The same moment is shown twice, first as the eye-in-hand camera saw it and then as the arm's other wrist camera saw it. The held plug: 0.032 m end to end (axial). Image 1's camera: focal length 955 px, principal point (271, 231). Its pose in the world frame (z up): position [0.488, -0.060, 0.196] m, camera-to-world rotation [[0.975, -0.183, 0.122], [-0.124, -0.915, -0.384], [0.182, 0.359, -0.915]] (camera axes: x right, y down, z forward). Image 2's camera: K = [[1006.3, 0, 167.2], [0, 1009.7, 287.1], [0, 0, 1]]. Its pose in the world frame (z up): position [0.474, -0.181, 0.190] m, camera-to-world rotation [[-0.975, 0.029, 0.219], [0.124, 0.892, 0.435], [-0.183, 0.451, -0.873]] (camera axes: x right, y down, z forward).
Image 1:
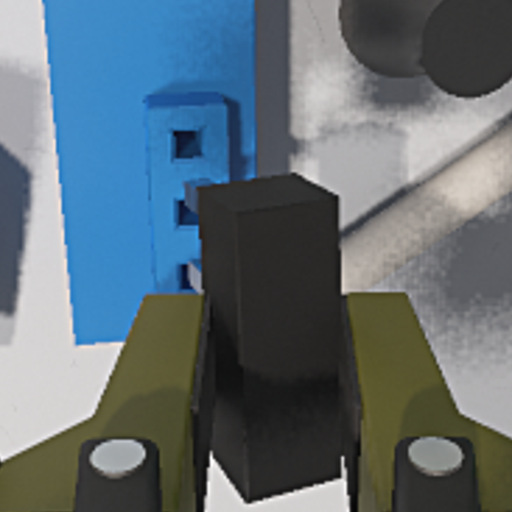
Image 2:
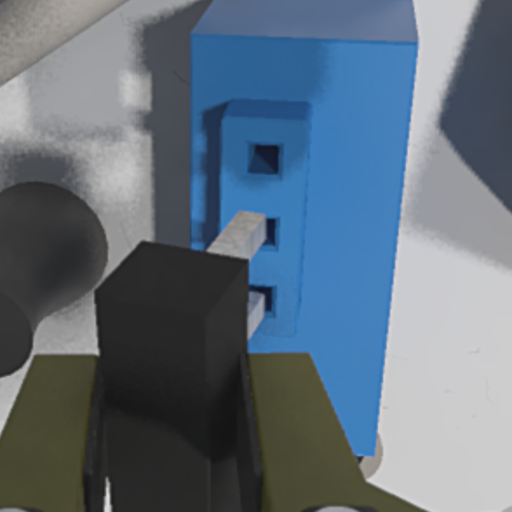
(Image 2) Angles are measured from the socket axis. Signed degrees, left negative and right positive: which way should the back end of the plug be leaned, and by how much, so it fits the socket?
+12°
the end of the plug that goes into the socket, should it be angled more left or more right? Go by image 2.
left
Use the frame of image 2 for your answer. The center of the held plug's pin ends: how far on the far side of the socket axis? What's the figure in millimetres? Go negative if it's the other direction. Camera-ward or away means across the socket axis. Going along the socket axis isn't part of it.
0
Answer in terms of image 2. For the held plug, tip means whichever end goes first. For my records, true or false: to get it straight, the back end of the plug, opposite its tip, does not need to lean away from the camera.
True
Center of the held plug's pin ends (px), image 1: (200, 269)
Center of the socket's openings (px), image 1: (192, 213)
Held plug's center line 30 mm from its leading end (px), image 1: (284, 348)
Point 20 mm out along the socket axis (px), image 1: (206, 259)
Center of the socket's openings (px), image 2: (260, 233)
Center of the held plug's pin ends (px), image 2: (251, 303)
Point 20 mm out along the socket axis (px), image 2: (245, 290)
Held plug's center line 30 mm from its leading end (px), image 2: (164, 432)
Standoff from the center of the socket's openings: 24 mm
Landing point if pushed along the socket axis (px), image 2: (267, 233)
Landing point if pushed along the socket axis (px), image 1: (184, 214)
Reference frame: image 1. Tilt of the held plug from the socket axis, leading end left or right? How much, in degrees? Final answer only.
Left, 13 deg
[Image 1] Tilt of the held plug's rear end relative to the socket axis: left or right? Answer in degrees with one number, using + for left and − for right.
-13
